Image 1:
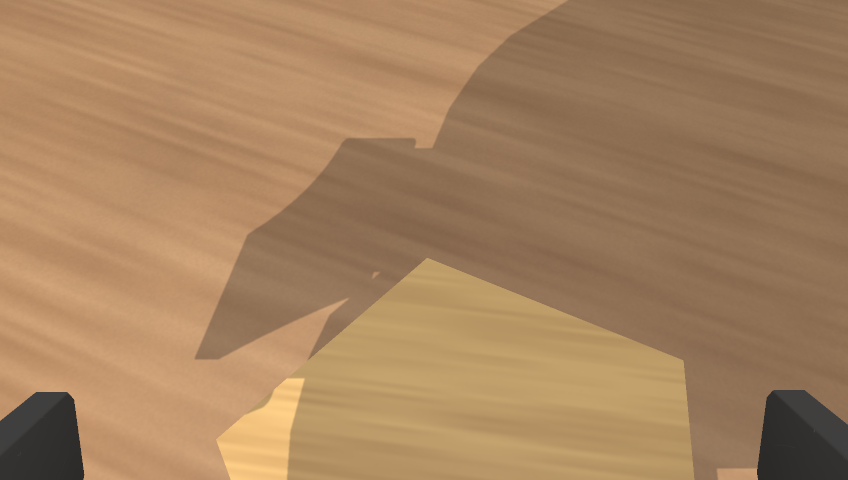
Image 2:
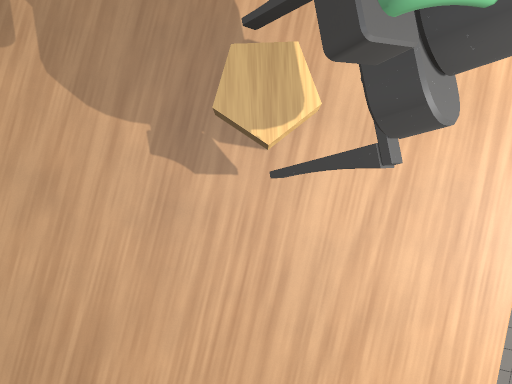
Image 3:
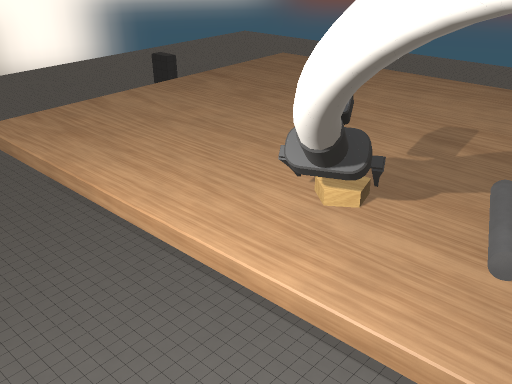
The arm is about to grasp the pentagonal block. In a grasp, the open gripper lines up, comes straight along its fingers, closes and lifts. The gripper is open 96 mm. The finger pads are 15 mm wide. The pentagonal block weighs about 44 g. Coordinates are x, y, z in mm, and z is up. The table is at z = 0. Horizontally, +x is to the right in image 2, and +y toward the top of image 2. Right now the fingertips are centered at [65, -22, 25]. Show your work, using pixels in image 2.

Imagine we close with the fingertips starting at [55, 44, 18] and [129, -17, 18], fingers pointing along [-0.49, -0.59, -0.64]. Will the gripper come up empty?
Open fingertips: [246, 5] and [357, 95]
Their height above the table: 18 mm
Way in: clear.
The fingers overlap it by 4 mm from their tips.
They meet a corner or a slope.
That's too steep for friction to hold.
Answer: Yes
